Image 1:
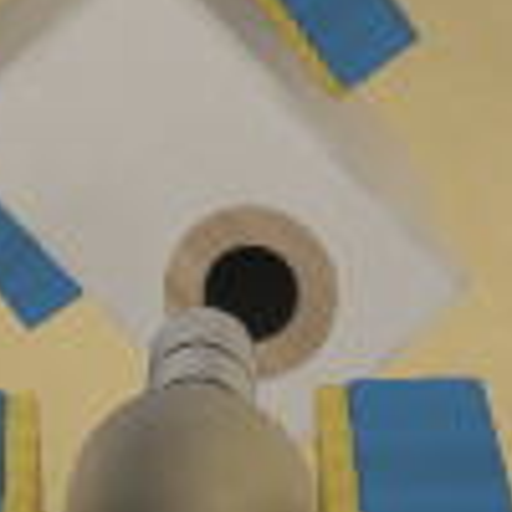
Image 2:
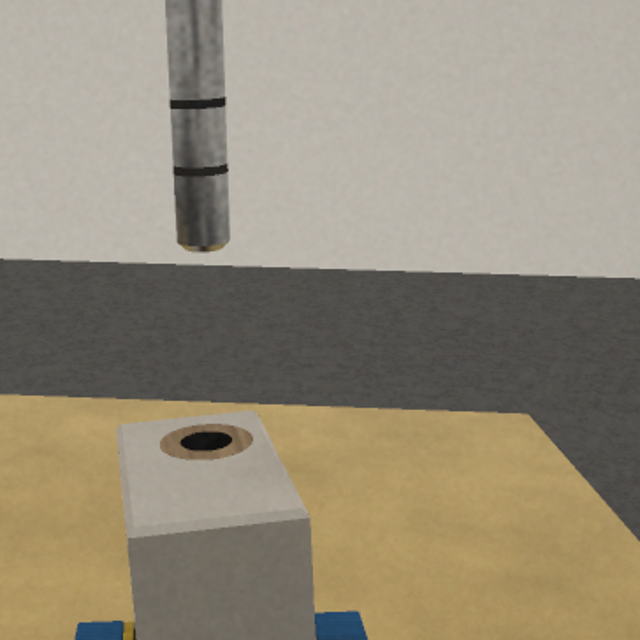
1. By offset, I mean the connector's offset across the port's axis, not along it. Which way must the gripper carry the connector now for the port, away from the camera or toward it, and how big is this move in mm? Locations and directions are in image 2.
Away from the camera, 4.5 mm.
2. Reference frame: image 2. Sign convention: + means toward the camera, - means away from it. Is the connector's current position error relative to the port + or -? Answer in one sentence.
The error is +.
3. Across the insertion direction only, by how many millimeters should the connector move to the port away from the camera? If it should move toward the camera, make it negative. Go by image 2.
+4.5 mm
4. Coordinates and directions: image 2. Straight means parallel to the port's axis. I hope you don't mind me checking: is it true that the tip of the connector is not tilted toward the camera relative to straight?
Yes
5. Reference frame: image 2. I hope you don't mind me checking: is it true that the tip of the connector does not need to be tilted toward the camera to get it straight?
No
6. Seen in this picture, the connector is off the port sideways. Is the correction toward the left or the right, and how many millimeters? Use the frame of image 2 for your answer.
Toward the left, 1.4 mm
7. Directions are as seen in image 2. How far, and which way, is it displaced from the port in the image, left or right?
1.4 mm right
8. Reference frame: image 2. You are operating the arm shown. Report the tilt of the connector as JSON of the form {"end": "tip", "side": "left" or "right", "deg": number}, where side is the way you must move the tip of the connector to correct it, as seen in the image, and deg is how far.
{"end": "tip", "side": "right", "deg": 2}
